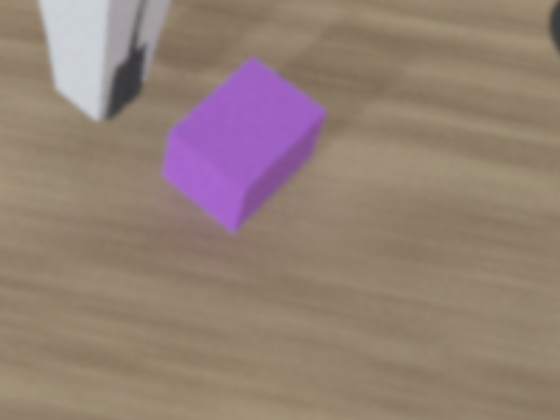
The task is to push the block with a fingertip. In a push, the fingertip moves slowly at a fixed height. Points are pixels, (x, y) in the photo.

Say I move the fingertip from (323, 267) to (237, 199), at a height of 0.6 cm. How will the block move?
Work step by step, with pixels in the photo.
In the photo, it goes mostly left.
The center of mass is at (243, 144). Projected to the push's height, it's at (241, 150).
The push's line passes below the center of mass.
Pushing left, below the center of mass, turns it clockwise.
Answer: It slides, and turns clockwise by about 20° (seen from above).
